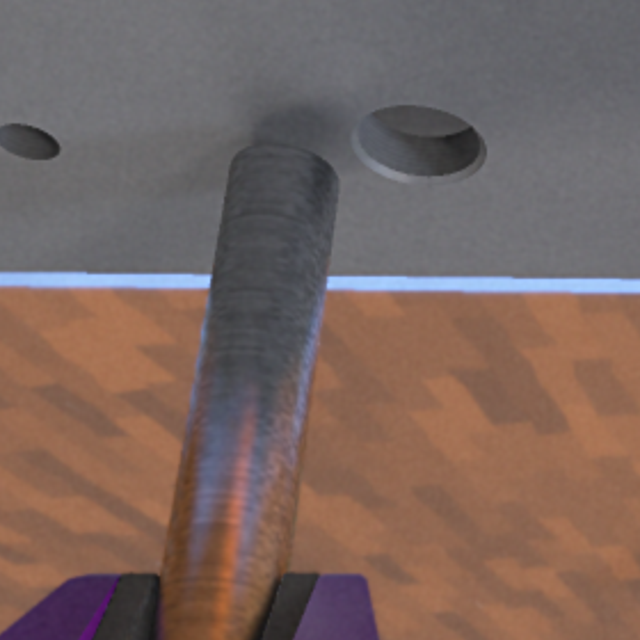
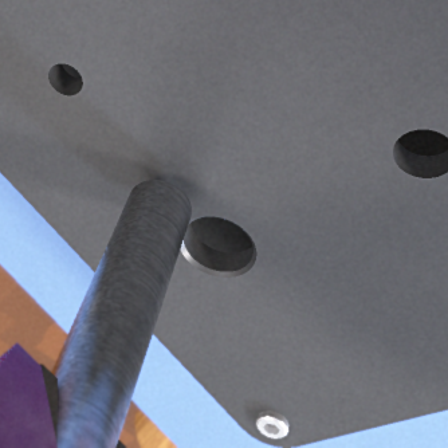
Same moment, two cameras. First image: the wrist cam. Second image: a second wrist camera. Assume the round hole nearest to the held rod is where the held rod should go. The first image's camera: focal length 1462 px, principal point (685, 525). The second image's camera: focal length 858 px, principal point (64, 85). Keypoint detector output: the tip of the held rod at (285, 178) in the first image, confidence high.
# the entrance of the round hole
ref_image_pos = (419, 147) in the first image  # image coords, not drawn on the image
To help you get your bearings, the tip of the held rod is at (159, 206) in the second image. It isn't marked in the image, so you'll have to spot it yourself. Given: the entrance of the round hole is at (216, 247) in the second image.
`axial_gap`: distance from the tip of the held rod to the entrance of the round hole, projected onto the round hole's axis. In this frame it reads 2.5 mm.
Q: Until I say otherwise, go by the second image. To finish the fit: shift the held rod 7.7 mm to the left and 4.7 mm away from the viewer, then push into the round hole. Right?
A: Not yet. That move goes the wrong way. Swing the held rod's back end 2° to the left and 4° away from the viewer, pivoting on its tip. Move the held rod 7.7 mm to the right and 4.7 mm away from the viewer. Then guide it straight in.
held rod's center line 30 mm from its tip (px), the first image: (225, 577)
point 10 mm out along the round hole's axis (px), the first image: (409, 272)
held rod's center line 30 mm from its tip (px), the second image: (81, 412)
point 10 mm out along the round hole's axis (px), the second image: (195, 307)
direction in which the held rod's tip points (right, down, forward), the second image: [0.32, -0.47, 0.83]
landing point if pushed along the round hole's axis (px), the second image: (165, 193)
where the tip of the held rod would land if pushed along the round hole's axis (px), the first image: (288, 147)
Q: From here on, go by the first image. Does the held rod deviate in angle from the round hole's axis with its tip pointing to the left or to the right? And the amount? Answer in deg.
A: right, 1°
